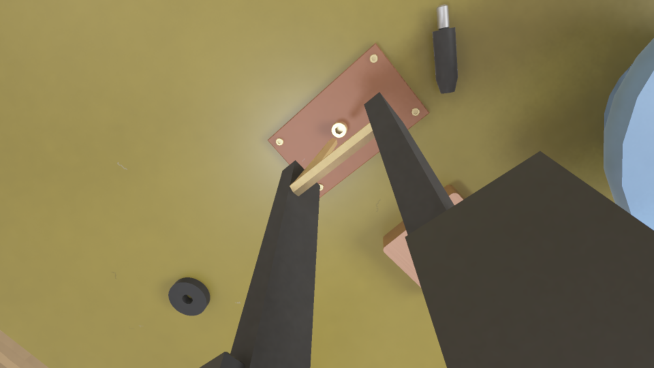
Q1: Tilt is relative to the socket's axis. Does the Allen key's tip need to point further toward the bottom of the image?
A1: No
